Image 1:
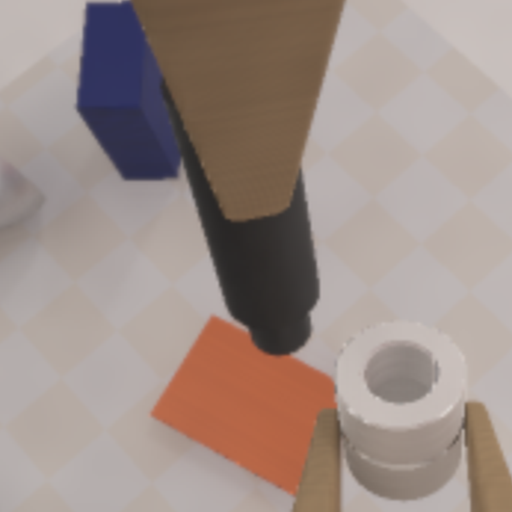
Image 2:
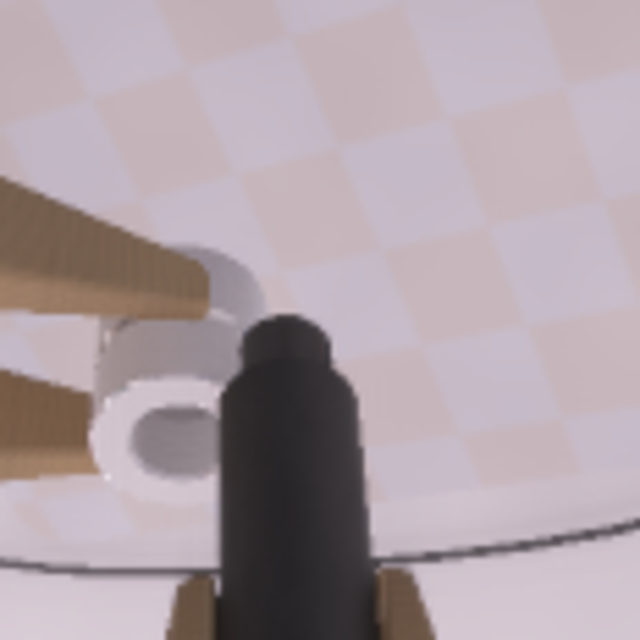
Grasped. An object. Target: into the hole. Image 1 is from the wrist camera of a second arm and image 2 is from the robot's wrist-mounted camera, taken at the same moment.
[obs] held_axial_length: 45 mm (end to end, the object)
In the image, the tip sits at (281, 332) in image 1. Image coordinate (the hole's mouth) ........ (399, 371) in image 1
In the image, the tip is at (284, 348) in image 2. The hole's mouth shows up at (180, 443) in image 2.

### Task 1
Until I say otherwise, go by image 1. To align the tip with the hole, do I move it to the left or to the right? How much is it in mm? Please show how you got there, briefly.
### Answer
Tip at (281, 332), hole at (399, 371)
Gap along the axis ≈ 2.2 mm
Pushed straight in, it lands at (283, 341)
Its miss has a component of 110.8 px to the left
Scale that way ≈ 6.63 px/mm
Offset = 110.8 / 6.63 = 16.7 mm
=> right, 16.7 mm

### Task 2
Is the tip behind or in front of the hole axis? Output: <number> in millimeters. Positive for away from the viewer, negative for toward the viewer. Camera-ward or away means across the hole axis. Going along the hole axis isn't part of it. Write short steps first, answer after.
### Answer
Image 1: tip at (281, 332), hole at (399, 371)
Image 2: tip at (284, 348), hole at (180, 443)
Let g be the gap along the axis, d the offset away from image 1's camera, and s the offset to the right in image 1
s ≈ -16.7 mm
In image 1 it looks 6.7 mm out along the axis: 0.58 g + 0.81 d + 0.09 s = 6.7
In image 2 it looks 10.3 mm across the axis (right is positive): 1.0 d - 0.1 s = 10.3
Solving: g = 2.1 mm, d = 8.6 mm
=> +8.6

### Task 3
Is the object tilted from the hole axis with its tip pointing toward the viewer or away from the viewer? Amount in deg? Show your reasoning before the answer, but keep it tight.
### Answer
Tip at (281, 332)
20 mm back along its center line: (260, 239)
If it were straight, that would be at (260, 239)
The difference has a component of 0.0 px away from the viewer
At about 5.38 px/mm, that's 0.0 / 5.38 = 0.0 mm
Its back end leans asin(0.0 / 20) = 0° that way
=> 0°

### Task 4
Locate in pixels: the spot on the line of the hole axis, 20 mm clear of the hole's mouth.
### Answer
(395, 282)

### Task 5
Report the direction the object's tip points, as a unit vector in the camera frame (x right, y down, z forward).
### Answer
[0.05, 0.60, 0.80]

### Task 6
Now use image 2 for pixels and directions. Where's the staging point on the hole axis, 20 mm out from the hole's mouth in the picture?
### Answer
(177, 583)

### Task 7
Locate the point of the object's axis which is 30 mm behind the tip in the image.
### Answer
(295, 571)

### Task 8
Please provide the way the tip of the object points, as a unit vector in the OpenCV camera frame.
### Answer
[-0.03, -0.71, 0.70]

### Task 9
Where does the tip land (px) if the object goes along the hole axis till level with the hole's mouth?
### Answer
(284, 334)
